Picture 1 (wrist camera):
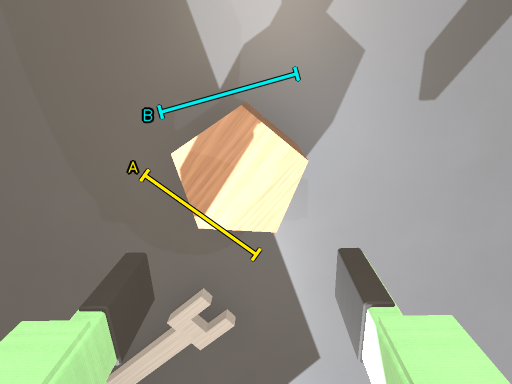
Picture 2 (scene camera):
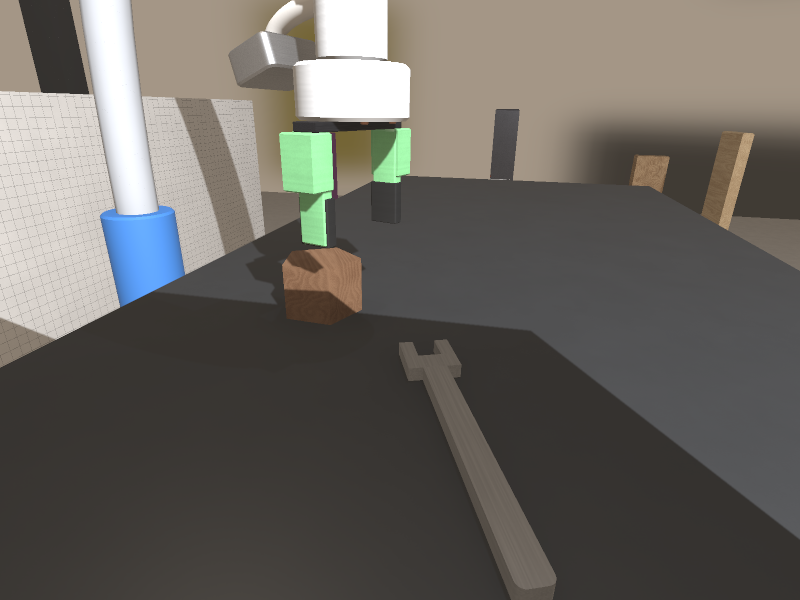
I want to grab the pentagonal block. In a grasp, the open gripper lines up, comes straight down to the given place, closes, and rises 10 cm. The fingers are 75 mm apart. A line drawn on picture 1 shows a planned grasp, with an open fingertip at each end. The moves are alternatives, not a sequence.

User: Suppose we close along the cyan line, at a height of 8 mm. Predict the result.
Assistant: It slips out as the fingers close.

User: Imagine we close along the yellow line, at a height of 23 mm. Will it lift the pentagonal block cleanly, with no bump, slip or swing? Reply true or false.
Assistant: false
